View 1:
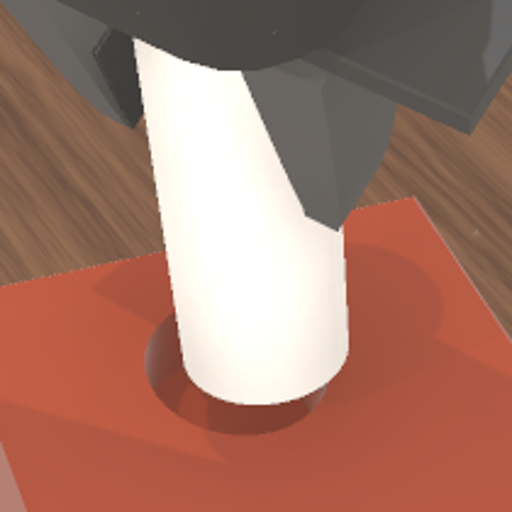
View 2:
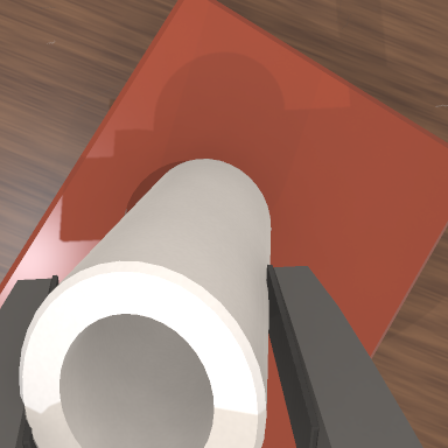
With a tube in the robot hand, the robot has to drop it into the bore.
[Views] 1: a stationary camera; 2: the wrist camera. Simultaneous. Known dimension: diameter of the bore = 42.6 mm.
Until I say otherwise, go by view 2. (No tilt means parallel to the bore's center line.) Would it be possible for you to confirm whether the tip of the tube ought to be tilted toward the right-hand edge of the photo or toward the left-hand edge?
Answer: It ought to be tilted toward the left-hand edge.
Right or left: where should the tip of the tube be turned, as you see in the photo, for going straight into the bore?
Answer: left
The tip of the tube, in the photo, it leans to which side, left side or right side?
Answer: right
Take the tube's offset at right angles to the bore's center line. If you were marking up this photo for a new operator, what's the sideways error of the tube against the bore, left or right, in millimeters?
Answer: Right, 5.4 mm
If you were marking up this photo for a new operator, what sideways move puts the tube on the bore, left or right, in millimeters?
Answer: Left, 5.4 mm
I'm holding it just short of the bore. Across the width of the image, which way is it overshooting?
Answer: To the right.
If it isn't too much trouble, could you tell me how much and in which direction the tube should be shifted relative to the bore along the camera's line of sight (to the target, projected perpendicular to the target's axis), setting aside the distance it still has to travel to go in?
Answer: 2.4 mm away from the camera
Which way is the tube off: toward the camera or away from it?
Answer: Toward the camera, 2.4 mm.
